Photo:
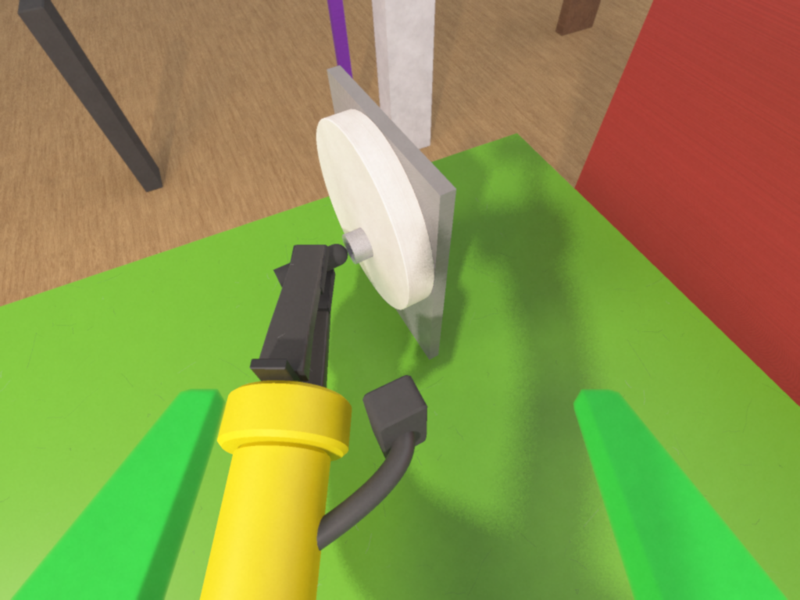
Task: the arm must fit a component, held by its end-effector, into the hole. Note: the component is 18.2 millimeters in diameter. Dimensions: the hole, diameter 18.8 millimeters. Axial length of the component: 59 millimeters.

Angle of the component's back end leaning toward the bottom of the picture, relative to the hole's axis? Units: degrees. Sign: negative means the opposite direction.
0

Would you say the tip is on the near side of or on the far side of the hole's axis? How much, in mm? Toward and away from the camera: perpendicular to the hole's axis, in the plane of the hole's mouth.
Unclear from this view: somewhere between 6 mm to the near side and 13 mm to the far side. A closer look or another angle would help.

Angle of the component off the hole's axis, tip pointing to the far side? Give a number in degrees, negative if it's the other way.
0
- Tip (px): [346, 250]
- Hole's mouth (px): [349, 249]
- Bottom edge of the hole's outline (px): [354, 260]
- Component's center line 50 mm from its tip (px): [288, 275]
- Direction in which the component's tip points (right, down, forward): [0.87, -0.43, 0.24]
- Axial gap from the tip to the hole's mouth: 2 mm
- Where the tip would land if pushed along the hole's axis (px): [348, 249]
